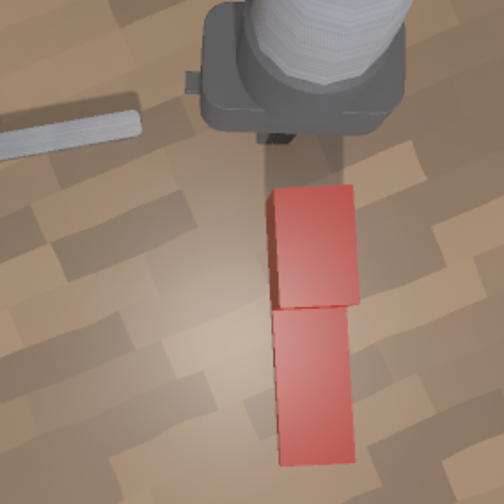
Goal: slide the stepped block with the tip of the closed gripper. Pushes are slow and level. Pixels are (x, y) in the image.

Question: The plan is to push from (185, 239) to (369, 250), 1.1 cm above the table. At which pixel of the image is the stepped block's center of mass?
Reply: (310, 282)

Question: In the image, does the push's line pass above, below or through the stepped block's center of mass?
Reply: Above it

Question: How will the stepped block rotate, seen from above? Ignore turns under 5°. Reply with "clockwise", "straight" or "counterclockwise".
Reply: clockwise
